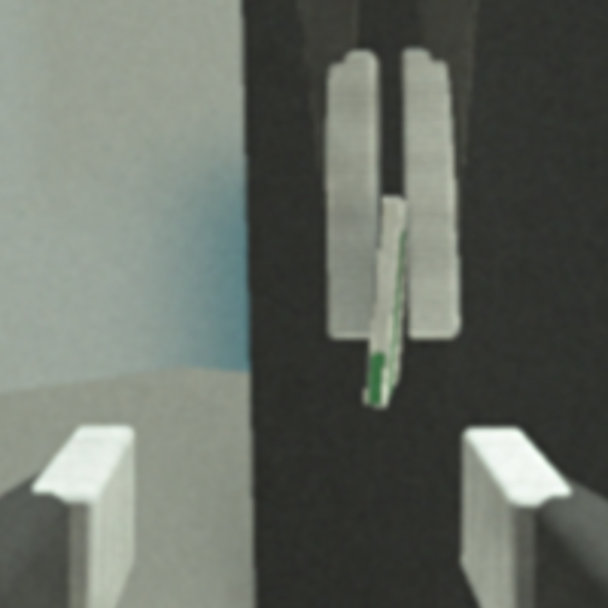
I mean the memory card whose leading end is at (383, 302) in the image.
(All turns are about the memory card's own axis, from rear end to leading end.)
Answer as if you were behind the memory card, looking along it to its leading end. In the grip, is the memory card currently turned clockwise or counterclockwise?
Counterclockwise
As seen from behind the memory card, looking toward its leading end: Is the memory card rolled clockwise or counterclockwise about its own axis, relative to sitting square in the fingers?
Counterclockwise
